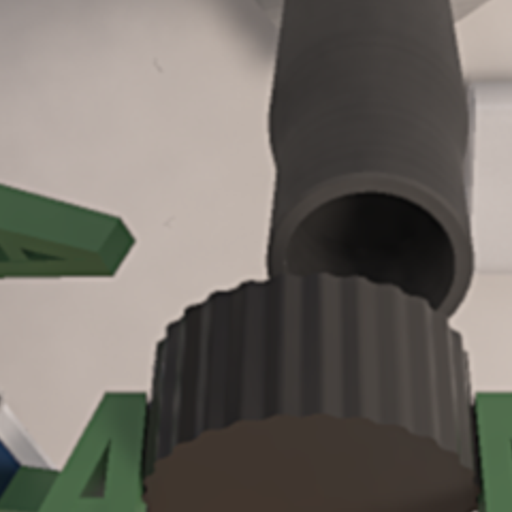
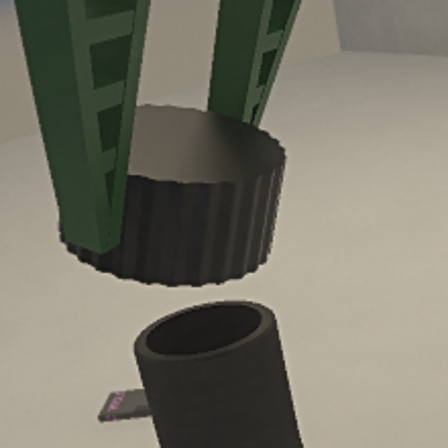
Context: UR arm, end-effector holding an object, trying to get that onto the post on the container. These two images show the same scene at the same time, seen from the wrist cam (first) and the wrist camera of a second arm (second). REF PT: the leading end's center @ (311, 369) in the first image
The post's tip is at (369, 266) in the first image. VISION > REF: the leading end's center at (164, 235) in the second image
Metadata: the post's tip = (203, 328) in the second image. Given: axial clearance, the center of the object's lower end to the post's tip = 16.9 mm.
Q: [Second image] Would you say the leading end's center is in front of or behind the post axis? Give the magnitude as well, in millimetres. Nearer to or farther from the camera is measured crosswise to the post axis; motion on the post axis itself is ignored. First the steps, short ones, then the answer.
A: The second image: leading end at (164, 235), post at (203, 328)
The first image: leading end at (311, 369), post at (369, 266)
Let g be the gap along the axis, d the offset away from the second image's camera, and s the offset to the right in the second image
s ≈ -2.3 mm
In the second image it looks 13.7 mm out along the axis: 0.93 g + 0.37 d = 13.7
In the first image it looks -5.7 mm across the axis (right is positive): 0.83 d + 0.55 s = -5.7
Solving: g = 16.9 mm, d = -5.3 mm
So: In front, 5.3 mm
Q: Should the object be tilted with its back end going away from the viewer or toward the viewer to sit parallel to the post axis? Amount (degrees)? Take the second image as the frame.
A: Away, 11 deg
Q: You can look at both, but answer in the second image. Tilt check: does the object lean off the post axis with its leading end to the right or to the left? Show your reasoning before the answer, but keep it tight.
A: Leading end at (164, 235)
10 mm back along its center line: (172, 168)
If it were straight, that would be at (149, 166)
The difference has a component of 22.4 px to the right
At about 7.44 px/mm, that's 22.4 / 7.44 = 3.0 mm
Its back end leans asin(3.0 / 10) = 17° that way, so its leading end points to the left
So: Left
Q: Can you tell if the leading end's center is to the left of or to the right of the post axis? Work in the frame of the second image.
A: Left
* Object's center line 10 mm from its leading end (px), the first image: (311, 462)
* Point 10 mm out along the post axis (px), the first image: (370, 319)
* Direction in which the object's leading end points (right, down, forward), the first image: [0.00, -0.77, 0.64]
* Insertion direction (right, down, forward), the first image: [0.03, -0.50, 0.86]
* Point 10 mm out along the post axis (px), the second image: (188, 266)
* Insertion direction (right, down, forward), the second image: [0.16, 0.90, 0.41]
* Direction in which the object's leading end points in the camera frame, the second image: [-0.18, 0.85, 0.50]
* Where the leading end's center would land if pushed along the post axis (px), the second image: (191, 345)
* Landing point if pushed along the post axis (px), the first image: (316, 275)
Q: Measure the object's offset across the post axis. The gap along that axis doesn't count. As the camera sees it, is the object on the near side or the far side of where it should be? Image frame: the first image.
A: the far side
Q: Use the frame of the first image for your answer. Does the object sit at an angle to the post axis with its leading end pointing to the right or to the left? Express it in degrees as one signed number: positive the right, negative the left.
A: -2
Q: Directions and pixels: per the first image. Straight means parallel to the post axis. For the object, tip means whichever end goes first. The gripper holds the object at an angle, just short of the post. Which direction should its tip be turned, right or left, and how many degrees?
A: Right, 2 degrees
